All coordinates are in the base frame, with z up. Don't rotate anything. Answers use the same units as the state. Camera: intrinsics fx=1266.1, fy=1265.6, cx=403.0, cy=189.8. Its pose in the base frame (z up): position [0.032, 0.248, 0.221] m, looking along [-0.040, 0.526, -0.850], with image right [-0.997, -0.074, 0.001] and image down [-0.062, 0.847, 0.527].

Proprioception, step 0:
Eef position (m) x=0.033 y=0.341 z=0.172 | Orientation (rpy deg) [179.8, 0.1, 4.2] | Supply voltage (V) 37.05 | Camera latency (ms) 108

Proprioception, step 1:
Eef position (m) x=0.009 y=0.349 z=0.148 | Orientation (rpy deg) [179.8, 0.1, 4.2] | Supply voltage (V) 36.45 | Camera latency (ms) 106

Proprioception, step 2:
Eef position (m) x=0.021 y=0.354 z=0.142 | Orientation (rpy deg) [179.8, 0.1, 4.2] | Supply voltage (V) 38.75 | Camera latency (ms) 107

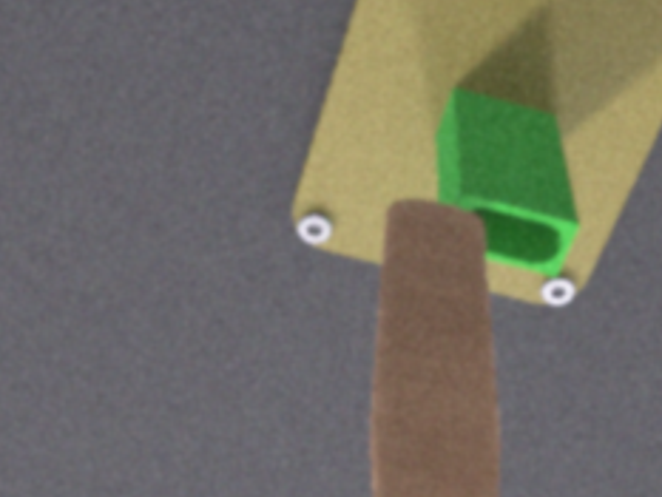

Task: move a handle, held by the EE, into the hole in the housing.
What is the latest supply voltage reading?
38.75 V
